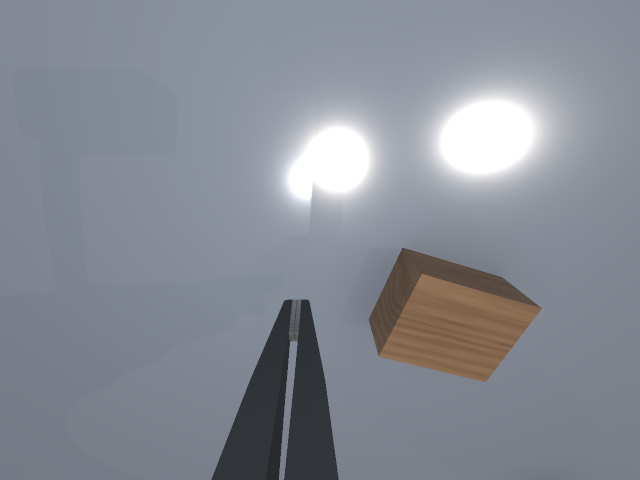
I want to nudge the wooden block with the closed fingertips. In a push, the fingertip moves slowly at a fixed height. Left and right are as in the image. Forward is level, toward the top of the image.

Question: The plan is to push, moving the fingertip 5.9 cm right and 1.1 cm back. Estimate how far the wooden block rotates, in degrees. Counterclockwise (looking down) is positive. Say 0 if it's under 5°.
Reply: 0

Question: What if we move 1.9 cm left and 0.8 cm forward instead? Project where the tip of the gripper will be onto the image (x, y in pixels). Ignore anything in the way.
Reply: [258, 288]
